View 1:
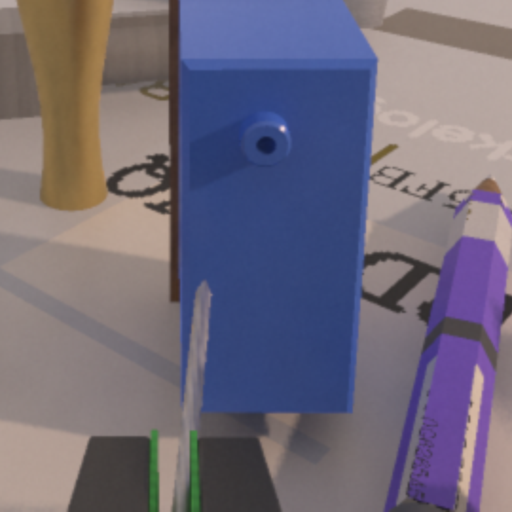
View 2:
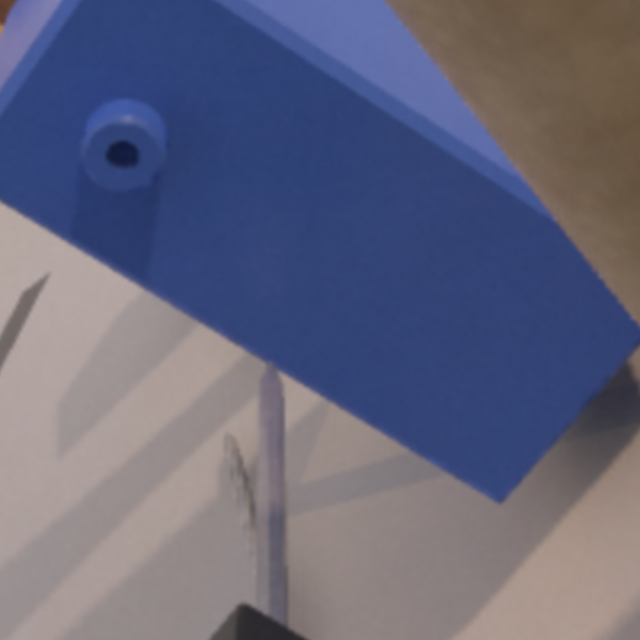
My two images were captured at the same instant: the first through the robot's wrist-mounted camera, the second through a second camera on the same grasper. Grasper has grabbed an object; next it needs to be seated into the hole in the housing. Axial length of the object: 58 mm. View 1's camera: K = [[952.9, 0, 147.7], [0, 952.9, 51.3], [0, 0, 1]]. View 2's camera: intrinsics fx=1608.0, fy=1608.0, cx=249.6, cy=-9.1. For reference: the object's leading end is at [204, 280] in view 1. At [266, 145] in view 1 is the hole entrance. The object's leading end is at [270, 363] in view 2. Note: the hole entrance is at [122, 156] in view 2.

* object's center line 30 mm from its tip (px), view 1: [185, 479]
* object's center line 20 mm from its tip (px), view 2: [271, 574]
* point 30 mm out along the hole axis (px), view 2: [81, 404]
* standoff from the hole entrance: 1.1 mm
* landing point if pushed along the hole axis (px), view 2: [270, 354]
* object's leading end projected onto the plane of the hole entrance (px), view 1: [204, 275]
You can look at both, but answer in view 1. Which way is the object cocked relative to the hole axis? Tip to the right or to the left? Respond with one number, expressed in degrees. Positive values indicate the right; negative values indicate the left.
+5
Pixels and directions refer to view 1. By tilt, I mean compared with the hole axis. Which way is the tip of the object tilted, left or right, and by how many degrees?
Right, 5 degrees
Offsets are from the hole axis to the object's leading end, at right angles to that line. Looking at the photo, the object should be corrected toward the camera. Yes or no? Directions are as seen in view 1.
Yes
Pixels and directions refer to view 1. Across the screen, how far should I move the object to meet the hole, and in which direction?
9.1 mm to the right
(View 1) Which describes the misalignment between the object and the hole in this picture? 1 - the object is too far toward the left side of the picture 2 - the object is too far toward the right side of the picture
1
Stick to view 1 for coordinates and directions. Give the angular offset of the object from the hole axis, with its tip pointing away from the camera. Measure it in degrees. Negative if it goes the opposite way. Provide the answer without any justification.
-2
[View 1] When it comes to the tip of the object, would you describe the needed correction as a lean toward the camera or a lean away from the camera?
Away
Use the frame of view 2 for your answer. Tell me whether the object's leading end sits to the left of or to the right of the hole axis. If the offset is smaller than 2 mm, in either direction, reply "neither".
right
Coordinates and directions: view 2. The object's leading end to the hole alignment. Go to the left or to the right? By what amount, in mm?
left, 10.9 mm
